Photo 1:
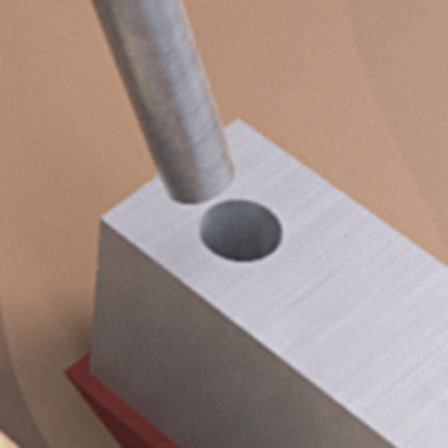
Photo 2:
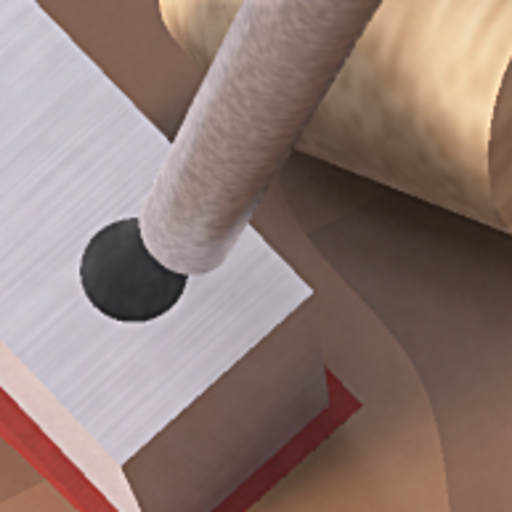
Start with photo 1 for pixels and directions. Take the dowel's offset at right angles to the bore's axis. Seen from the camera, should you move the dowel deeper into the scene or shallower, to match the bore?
Deeper

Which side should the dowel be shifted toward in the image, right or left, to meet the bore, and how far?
Right, 5.5 mm

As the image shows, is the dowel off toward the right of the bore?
No

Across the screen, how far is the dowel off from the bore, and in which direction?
5.5 mm to the left

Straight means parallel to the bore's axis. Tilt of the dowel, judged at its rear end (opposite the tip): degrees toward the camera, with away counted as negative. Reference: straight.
5°

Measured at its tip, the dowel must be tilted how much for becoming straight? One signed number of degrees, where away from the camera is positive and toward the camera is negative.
-5°

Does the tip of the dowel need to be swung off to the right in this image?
No.

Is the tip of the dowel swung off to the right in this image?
Yes.

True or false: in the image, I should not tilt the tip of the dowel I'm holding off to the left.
False
